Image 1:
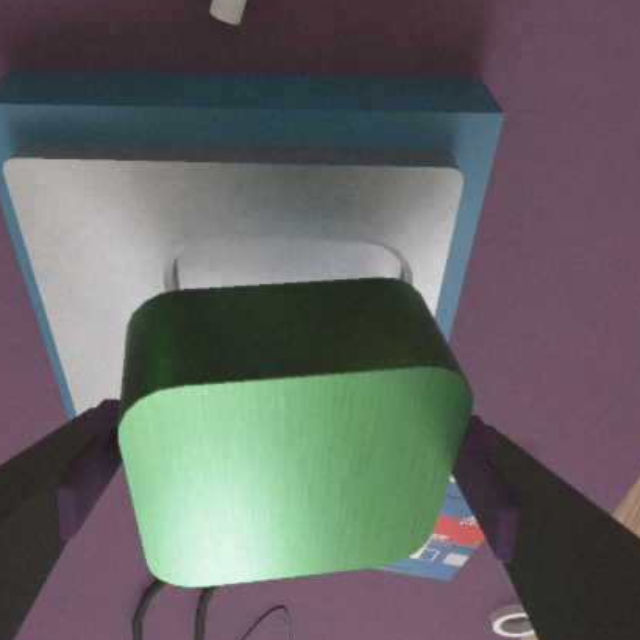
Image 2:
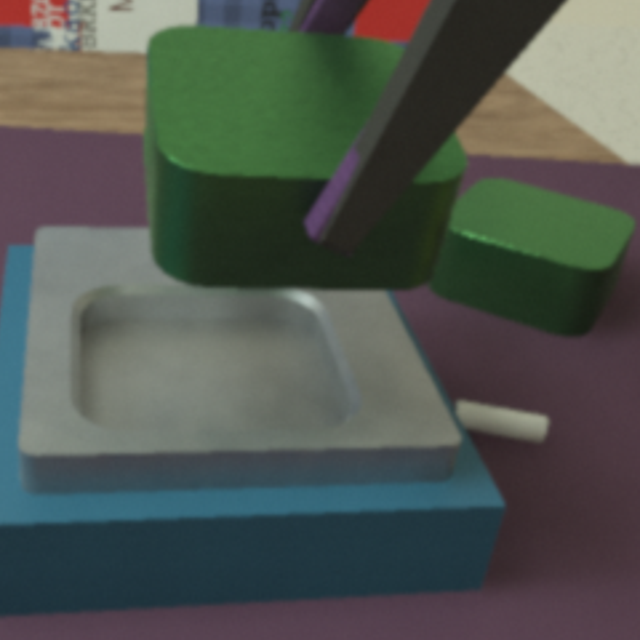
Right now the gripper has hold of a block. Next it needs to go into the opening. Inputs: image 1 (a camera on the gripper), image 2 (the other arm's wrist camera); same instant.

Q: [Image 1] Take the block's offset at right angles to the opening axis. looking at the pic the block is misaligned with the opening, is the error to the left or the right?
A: to the left

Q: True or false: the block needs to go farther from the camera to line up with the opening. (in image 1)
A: True

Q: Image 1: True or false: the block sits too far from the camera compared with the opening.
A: False

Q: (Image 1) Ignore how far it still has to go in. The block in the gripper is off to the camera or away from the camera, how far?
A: To the camera, 14.0 mm.

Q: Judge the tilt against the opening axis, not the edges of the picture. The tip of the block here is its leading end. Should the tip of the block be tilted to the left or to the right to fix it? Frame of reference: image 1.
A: The tip should be tilted to the right.
